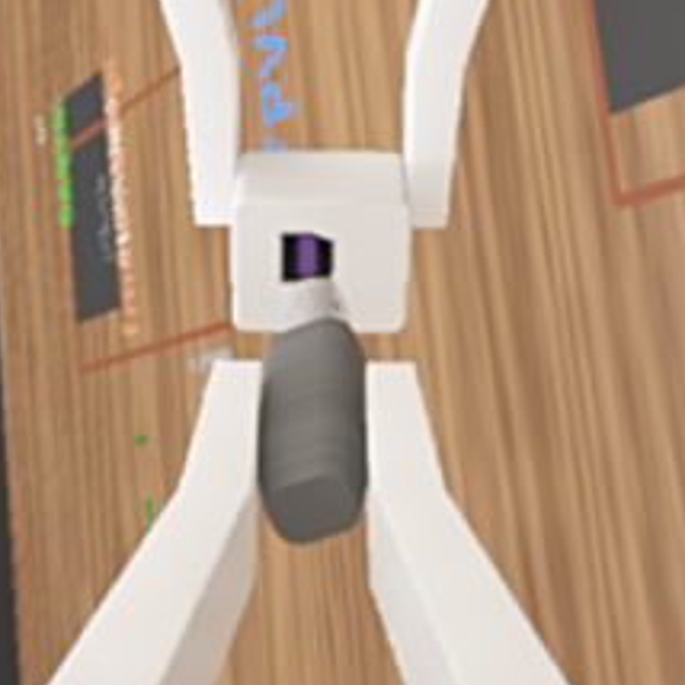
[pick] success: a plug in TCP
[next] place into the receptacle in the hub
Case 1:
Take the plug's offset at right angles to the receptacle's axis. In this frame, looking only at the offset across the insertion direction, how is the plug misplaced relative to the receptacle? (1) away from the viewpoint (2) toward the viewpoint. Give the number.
1
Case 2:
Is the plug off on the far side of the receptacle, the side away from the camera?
Yes
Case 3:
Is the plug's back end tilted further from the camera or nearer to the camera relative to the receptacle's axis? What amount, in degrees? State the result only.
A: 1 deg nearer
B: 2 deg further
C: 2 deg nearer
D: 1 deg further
B
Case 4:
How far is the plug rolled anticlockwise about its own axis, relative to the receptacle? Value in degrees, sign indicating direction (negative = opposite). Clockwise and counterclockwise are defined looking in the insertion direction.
+24
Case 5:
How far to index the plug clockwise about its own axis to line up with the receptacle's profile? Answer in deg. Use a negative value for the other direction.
+24
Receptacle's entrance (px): (307, 258)
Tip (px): (316, 302)
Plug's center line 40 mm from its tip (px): (312, 498)
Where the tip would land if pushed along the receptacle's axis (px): (317, 263)
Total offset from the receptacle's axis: 1.6 mm
